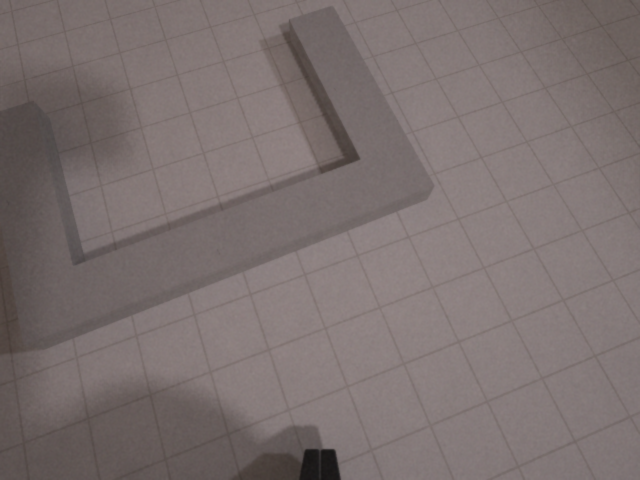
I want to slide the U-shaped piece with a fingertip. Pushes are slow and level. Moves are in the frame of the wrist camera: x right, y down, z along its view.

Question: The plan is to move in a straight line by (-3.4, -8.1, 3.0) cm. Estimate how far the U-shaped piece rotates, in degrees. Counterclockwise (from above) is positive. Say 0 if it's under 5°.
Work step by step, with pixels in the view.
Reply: The push goes from (320, 466) to (216, 179).
In the view, it goes mostly up.
The center of mass is at (215, 187).
The push's line passes through the center of mass.
Pushing up, through the center of mass, slides it with almost no turn.
Answer: 0
